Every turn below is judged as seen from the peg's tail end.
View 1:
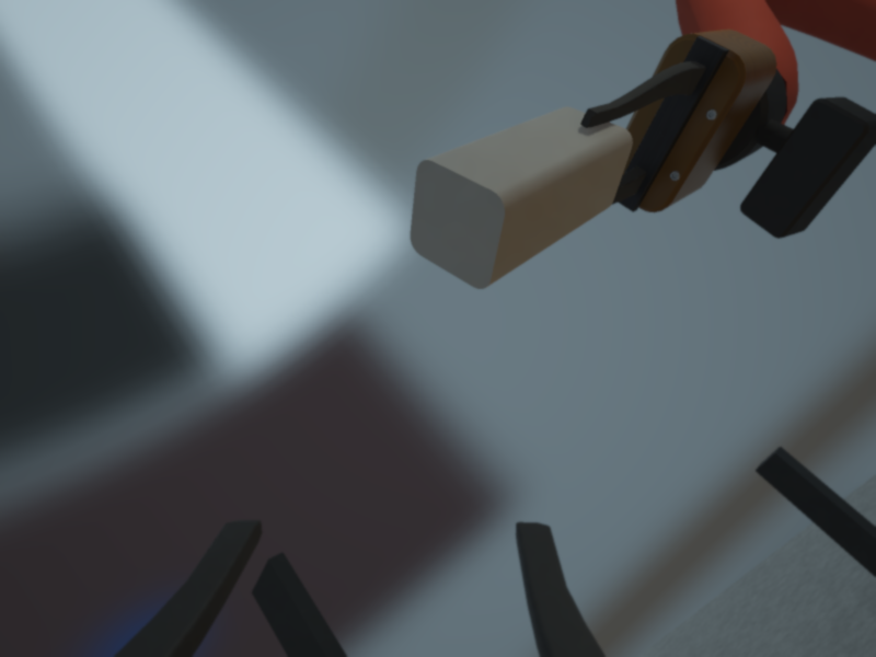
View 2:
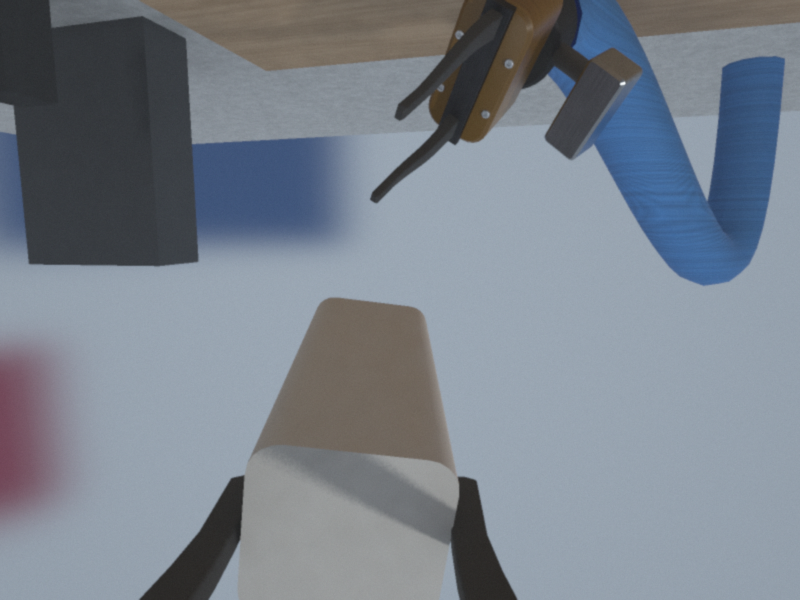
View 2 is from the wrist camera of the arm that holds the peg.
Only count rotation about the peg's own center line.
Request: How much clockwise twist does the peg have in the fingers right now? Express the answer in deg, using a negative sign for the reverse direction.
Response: 8.1
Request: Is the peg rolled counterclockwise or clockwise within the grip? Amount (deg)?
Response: Clockwise, 8.1 deg
